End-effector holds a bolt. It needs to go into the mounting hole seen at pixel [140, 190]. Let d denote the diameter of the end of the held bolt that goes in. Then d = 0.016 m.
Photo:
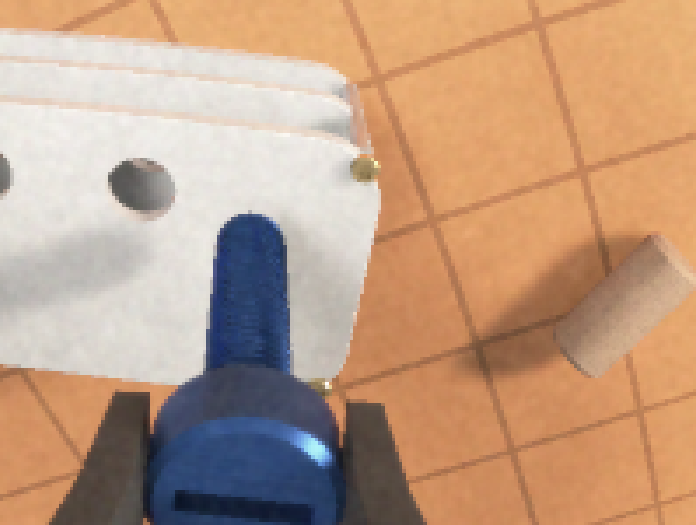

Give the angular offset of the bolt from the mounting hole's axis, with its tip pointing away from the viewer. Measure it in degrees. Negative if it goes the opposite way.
4

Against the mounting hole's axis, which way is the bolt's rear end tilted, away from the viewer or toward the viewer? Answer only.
toward

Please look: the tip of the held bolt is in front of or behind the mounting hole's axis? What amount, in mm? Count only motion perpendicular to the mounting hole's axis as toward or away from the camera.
behind, 1 mm
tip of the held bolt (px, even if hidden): [250, 243]
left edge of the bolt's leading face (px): [219, 238]
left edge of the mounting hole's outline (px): [105, 185]
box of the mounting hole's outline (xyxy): [105, 157, 175, 221]
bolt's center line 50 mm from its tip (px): [248, 355]
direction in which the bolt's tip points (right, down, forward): [0.05, -0.57, 0.82]
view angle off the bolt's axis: 24°
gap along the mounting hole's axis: 16 mm
